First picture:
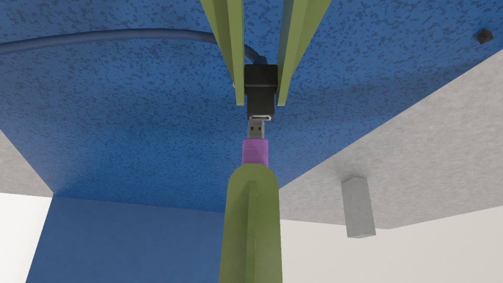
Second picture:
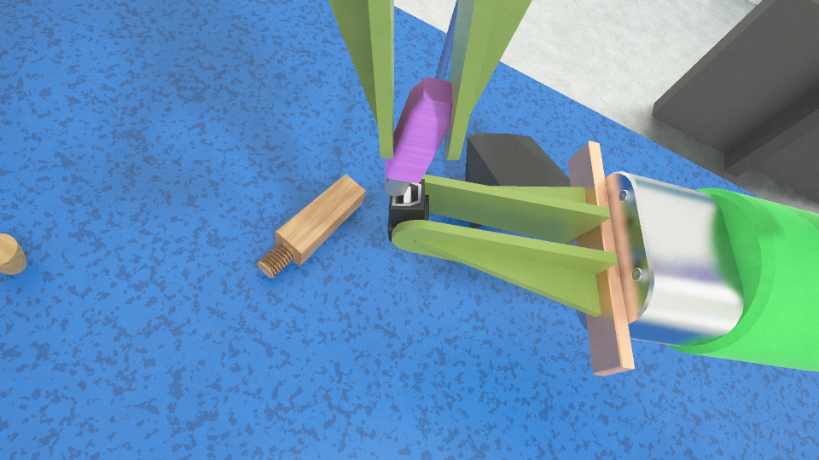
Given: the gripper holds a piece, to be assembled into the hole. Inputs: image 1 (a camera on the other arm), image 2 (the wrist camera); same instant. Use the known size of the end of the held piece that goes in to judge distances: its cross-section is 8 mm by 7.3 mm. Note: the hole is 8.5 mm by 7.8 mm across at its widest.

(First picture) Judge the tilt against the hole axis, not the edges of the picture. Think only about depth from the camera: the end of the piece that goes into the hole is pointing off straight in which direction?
Away from the camera
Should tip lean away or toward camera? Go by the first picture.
toward
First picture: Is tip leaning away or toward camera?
away
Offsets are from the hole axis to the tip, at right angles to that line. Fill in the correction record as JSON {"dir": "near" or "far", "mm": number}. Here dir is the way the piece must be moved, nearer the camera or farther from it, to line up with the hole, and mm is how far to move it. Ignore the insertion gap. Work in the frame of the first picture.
{"dir": "near", "mm": 4.4}
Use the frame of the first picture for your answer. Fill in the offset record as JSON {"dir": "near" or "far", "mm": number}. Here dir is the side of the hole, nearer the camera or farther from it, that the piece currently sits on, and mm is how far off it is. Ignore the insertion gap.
{"dir": "far", "mm": 4.4}
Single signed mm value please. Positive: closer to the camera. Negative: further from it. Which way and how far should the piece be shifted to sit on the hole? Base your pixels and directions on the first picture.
4.4
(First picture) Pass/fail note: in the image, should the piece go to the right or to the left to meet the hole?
To the right
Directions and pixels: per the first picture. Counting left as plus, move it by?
-2.0 mm
